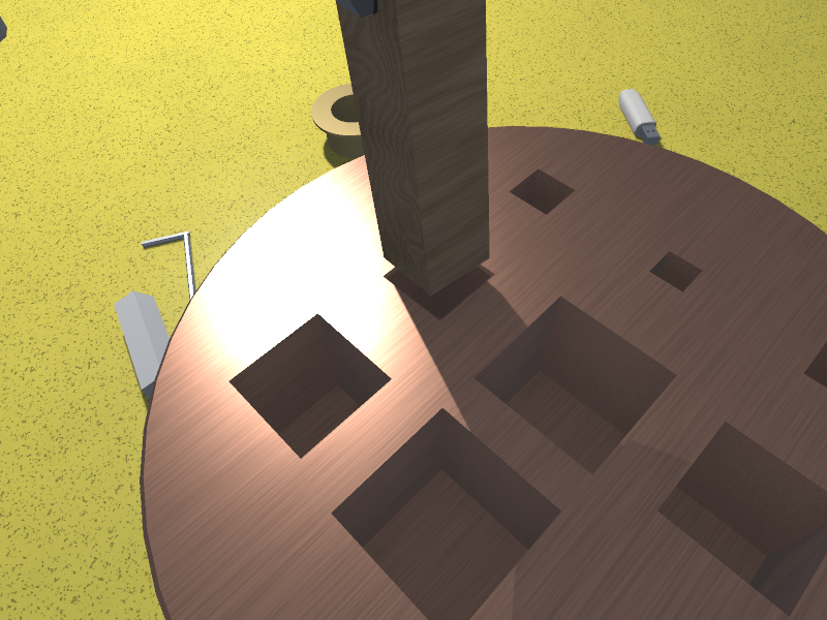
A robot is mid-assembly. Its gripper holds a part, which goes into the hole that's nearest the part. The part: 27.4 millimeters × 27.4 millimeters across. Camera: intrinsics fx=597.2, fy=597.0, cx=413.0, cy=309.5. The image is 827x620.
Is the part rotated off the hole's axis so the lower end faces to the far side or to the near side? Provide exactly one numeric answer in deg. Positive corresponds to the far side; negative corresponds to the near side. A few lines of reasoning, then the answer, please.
If it were straight, the part would be seen about 41° from end-on
It's seen about 48° from end-on
Its top leans 48 - 41 = 7° to the far side, so its lower end points to the near side
=> -7
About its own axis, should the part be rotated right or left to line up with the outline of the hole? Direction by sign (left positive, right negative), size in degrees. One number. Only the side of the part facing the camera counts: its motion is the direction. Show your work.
Across its lower end, its midline runs from (406, 276) to (464, 240)
Matched to the hole, that would run from (409, 278) to (461, 238)
So it's rolled about 6° left
=> -6
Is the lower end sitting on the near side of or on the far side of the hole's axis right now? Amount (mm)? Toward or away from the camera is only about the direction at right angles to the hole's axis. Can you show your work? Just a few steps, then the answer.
Lower end at (436, 257), hole at (438, 275)
Gap along the axis ≈ 8.7 mm
Pushed straight in, it lands at (436, 273)
Its miss has a component of 2.2 px to the far side
Scale that way ≈ 2.07 px/mm
Offset = 2.2 / 2.07 = 1.1 mm
=> 1.1 mm to the far side
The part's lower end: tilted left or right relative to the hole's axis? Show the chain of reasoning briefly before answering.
Lower end at (436, 257)
50 mm back along its center line: (423, 135)
If it were straight, that would be at (435, 147)
The difference has a component of 12.7 px left
At about 3.34 px/mm, that's 12.7 / 3.34 = 3.8 mm
Its top leans asin(3.8 / 50) = 4° that way, so its lower end points right
=> right
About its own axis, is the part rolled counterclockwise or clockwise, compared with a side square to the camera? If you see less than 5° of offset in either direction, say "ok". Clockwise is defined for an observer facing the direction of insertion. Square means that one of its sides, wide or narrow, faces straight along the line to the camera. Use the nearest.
counterclockwise
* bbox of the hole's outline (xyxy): [386, 236, 491, 318]
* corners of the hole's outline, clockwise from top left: (386, 276), (437, 236), (491, 274), (439, 318)
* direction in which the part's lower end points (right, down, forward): [0.10, 0.68, 0.73]
